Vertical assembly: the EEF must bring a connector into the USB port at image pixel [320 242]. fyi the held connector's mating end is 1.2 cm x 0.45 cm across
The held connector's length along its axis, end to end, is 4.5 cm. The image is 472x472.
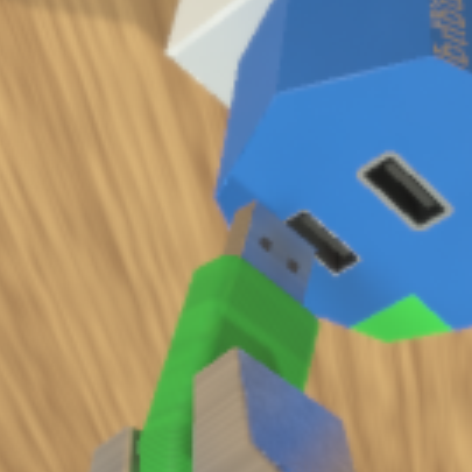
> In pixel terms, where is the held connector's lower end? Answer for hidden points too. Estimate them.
(276, 229)
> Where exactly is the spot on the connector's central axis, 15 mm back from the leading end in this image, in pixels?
(253, 314)
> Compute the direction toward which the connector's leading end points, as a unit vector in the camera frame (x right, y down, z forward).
[0.23, -0.75, 0.62]
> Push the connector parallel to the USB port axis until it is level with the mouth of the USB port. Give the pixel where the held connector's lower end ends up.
(279, 205)
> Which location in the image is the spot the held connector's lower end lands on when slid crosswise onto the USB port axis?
(318, 266)
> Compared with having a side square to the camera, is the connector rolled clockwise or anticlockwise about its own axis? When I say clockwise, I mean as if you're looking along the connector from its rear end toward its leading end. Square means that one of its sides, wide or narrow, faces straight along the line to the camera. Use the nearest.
Clockwise
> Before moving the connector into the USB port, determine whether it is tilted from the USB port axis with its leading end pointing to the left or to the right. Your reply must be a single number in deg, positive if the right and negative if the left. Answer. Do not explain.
6.6
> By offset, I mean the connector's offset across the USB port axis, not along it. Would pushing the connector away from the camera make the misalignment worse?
No
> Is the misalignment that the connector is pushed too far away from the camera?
No
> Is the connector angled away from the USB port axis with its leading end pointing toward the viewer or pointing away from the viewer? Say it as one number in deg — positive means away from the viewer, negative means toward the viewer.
-5.6
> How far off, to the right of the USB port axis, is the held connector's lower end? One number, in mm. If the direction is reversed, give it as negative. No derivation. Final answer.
-6
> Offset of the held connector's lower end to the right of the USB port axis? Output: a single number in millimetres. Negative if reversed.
-6
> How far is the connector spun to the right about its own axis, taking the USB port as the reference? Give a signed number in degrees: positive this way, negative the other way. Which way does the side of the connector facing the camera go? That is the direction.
-1.8
